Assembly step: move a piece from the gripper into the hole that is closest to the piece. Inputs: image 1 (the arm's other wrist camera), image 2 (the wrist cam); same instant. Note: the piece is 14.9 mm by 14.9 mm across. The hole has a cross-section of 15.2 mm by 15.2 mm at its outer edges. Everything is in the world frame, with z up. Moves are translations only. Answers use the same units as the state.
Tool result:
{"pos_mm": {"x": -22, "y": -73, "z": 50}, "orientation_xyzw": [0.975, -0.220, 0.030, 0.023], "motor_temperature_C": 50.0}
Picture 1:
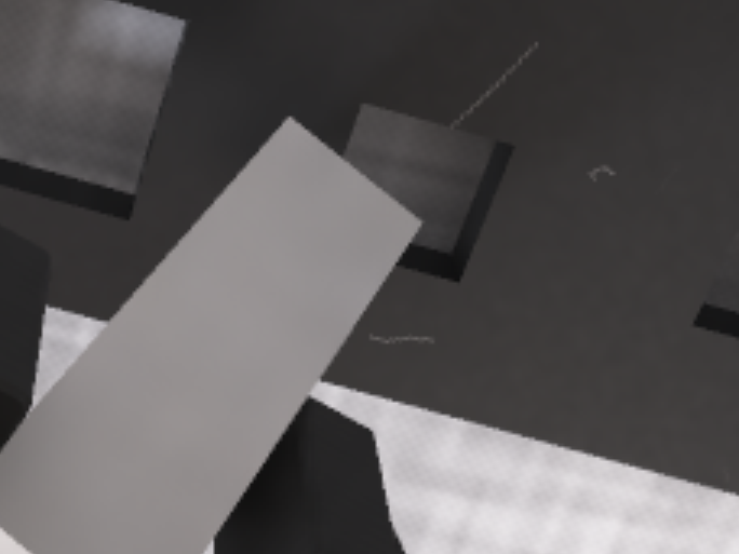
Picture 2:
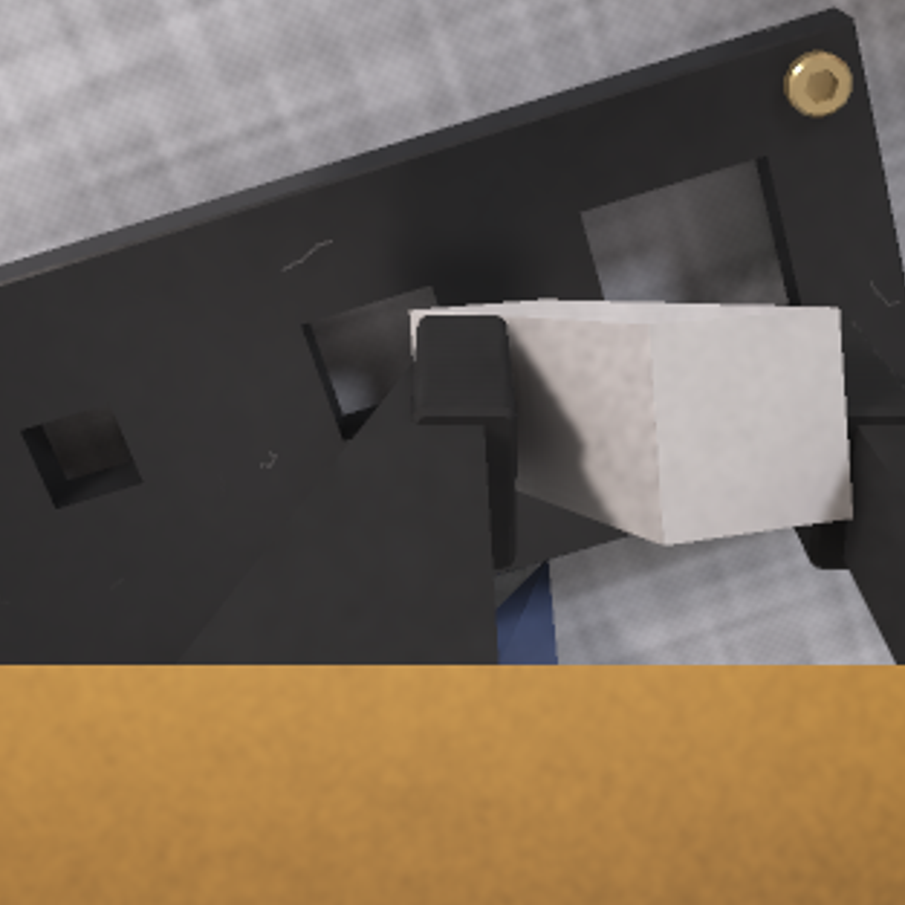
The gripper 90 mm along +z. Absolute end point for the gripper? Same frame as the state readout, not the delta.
{"x": -22, "y": -73, "z": 140}
